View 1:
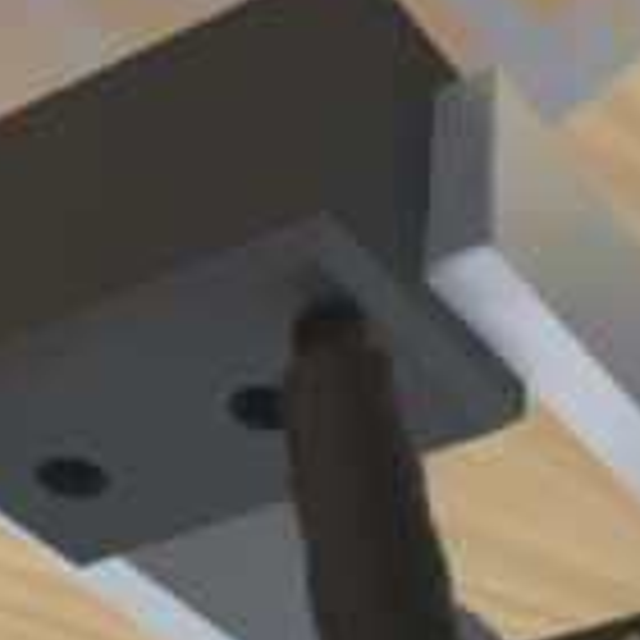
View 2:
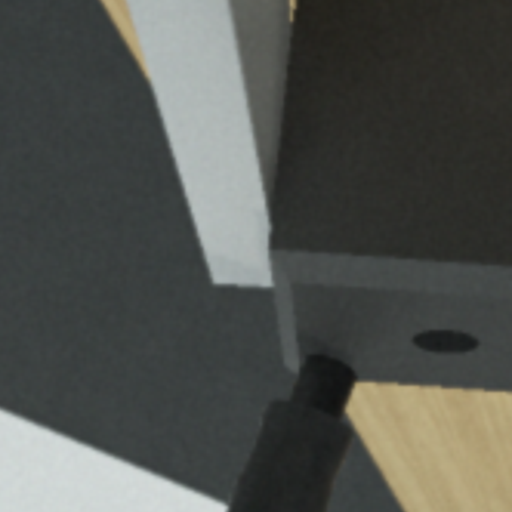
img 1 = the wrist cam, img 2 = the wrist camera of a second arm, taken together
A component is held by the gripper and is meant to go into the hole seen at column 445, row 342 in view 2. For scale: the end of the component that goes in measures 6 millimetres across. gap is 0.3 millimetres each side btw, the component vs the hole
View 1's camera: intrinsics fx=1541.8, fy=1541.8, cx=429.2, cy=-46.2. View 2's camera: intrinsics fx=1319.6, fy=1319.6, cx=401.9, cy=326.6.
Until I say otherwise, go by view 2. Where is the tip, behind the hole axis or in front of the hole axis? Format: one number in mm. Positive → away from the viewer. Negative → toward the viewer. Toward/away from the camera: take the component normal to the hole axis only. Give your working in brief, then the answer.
View 2: tip at (331, 367), hole at (445, 342)
View 1: tip at (327, 328), hole at (267, 408)
Let g be the gap along the axis, d the offset away from view 2's camera, and s the offset to the right in view 2
s ≈ -11.5 mm
In view 2 it looks 3.3 mm out along the axis: 0.94 g + 0.35 d + 0.02 s = 3.3
In view 1 it looks -6.6 mm out along the axis: 0.83 g - 0.43 d + 0.36 s = -6.6
Solving: g = 0.9 mm, d = 7.5 mm
Answer: 7.5

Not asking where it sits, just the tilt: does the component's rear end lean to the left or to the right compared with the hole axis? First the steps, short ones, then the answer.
Tip at (331, 367)
10 mm back along its center line: (298, 453)
If it were straight, that would be at (323, 459)
The difference has a component of 25.2 px to the left
At about 9.81 px/mm, that's 25.2 / 9.81 = 2.6 mm
Its rear end leans asin(2.6 / 10) = 15° that way, so its tip points to the right
Answer: left

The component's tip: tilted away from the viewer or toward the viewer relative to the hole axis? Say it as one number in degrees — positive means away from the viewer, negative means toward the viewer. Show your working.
If it were straight, the component would be seen about 71° from end-on
It's seen about 70° from end-on
Its rear end leans 71 - 70 = 1° toward the viewer, so its tip points away from the viewer
Answer: 1
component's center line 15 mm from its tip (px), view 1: (358, 480)
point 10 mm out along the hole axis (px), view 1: (253, 514)
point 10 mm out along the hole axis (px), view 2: (440, 438)
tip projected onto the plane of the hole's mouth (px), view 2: (331, 359)
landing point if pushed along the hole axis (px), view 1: (328, 319)
